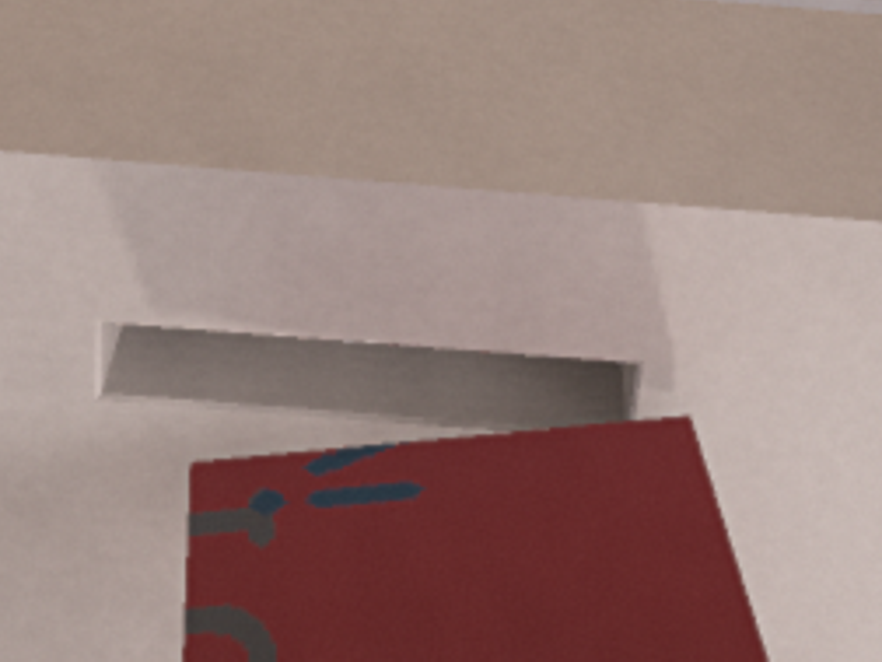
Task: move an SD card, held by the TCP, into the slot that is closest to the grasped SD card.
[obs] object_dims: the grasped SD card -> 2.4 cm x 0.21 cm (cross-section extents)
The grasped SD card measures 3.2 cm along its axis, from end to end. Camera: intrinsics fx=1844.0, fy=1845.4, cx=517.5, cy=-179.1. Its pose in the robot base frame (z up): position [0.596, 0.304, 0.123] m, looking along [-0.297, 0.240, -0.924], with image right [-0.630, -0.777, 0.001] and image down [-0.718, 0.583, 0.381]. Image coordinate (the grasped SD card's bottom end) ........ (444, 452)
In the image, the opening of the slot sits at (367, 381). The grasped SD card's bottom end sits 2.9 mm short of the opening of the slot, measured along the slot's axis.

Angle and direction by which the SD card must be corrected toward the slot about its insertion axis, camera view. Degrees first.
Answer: 5° clockwise

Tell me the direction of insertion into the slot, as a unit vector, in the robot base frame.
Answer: [0.00, 0.00, -1.00]

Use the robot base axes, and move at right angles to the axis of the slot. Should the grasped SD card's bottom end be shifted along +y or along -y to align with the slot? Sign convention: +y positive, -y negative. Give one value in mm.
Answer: +1.8

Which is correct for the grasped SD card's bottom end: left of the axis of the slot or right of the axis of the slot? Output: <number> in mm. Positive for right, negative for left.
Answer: +4.0

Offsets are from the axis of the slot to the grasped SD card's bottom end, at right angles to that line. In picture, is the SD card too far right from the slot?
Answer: Yes

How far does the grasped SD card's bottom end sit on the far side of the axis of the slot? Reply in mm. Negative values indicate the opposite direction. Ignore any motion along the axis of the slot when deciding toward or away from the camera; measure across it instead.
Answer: +1.5

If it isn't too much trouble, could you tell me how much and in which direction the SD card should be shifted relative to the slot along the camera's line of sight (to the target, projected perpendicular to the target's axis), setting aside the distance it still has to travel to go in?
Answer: 1.5 mm toward the camera

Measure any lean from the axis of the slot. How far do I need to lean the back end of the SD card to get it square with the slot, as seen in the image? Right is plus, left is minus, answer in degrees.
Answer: -8°

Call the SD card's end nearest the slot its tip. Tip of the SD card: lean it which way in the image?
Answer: Right

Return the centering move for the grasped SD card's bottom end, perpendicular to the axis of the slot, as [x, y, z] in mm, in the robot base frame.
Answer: [3.8, 1.8, 0.0]
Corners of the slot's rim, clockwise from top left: (100, 325), (637, 366), (627, 436), (99, 396)
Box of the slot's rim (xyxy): [99, 325, 637, 436]
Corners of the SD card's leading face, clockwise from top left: (190, 458), (689, 412), (687, 445), (193, 493)
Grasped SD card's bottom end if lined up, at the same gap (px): (363, 422)
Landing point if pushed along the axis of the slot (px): (446, 411)
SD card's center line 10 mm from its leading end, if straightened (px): (436, 614)
